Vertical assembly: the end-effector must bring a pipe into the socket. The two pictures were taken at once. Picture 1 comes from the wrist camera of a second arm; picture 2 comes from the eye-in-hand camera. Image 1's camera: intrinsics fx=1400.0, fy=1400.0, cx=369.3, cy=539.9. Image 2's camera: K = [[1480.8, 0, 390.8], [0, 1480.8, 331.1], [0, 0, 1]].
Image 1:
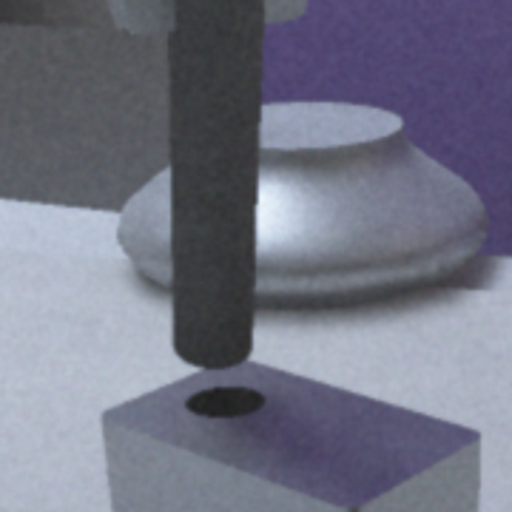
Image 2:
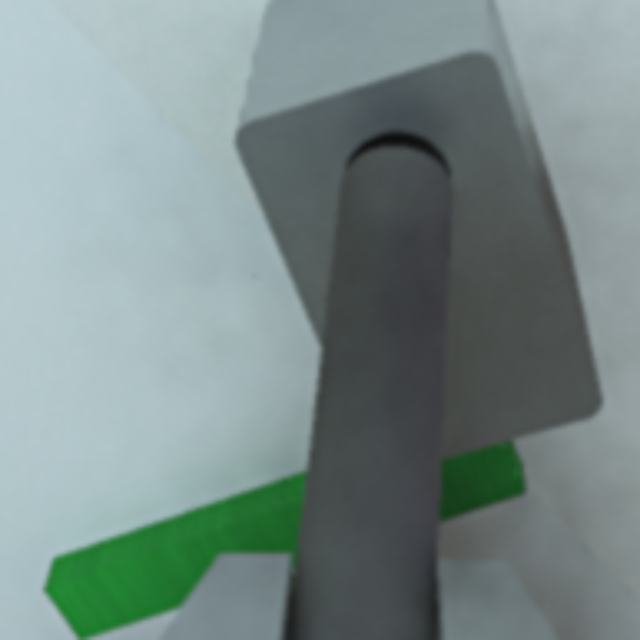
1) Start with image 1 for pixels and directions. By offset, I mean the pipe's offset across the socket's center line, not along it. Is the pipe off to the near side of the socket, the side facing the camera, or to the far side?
far

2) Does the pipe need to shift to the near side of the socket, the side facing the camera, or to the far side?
near

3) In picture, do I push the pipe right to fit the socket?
Yes

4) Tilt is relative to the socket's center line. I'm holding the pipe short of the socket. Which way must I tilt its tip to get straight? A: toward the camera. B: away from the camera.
A

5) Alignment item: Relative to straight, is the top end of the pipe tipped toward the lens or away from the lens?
The top end is tipped 16° toward the lens.

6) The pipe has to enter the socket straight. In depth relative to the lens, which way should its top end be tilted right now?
Away from the lens

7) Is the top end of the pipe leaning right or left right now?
Right
